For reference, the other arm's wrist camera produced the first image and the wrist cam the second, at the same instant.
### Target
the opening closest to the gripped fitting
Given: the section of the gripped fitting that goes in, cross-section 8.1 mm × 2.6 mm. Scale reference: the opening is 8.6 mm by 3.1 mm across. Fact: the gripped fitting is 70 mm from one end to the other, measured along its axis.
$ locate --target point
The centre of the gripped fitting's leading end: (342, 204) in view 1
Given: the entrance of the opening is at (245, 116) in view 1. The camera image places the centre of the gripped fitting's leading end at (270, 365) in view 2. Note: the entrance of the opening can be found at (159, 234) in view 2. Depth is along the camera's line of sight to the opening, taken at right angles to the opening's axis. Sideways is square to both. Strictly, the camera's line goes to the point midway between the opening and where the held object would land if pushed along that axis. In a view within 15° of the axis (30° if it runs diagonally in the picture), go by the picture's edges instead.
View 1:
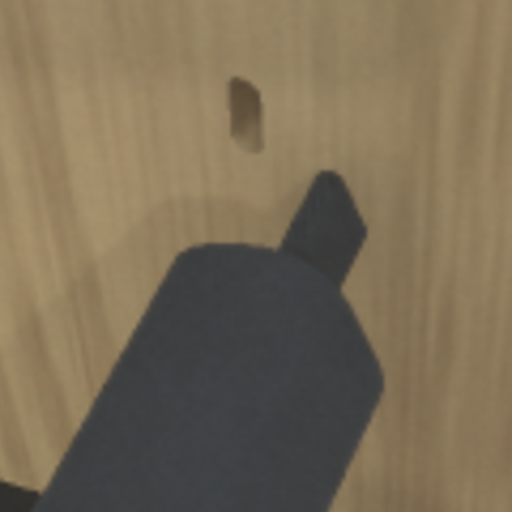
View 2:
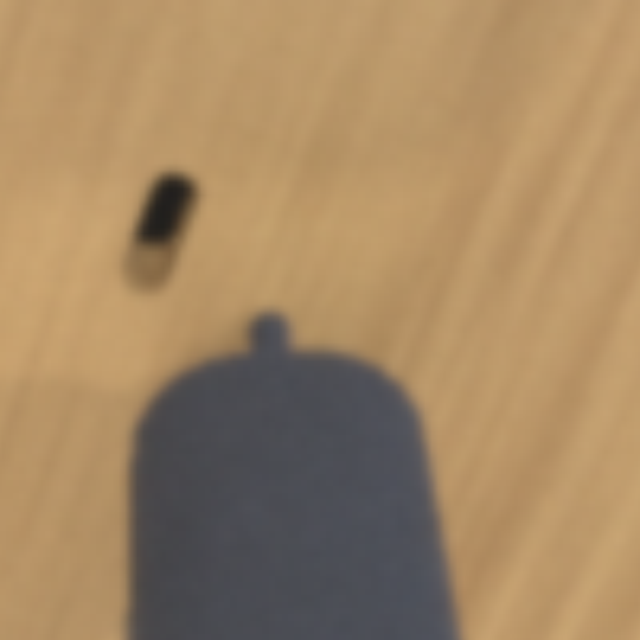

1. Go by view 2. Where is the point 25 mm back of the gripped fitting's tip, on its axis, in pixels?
(290, 623)

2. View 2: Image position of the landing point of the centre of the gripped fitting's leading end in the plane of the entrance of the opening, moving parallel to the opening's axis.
(270, 363)

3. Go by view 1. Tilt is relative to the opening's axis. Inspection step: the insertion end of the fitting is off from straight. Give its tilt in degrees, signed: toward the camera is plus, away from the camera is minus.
-2°

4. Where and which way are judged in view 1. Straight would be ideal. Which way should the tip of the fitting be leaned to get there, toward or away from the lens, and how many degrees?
Toward the lens, 2°

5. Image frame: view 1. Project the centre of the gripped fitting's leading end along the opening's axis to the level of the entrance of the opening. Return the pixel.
(344, 201)

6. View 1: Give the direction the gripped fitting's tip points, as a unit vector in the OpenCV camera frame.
[0.34, -0.78, 0.52]

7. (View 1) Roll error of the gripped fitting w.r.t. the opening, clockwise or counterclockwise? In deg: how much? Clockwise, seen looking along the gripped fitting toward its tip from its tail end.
counterclockwise, 21°

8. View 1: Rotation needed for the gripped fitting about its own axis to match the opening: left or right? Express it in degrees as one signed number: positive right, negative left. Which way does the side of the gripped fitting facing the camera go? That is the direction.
21

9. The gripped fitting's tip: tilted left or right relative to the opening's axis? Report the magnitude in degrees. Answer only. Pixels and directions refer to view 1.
left, 4°

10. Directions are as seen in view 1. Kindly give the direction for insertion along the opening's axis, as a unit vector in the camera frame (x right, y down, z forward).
[0.42, -0.76, 0.50]

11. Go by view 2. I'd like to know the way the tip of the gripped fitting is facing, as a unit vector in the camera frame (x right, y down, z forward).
[-0.06, -0.46, 0.89]

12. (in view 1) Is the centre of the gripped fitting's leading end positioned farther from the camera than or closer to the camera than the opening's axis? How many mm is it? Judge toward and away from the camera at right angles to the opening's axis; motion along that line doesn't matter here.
farther, 2 mm

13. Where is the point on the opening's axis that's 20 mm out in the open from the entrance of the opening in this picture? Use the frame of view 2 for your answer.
(126, 412)

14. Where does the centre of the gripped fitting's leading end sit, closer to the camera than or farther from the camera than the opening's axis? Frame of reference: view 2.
farther

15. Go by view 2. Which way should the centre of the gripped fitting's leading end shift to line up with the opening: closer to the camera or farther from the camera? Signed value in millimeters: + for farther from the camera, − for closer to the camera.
-8
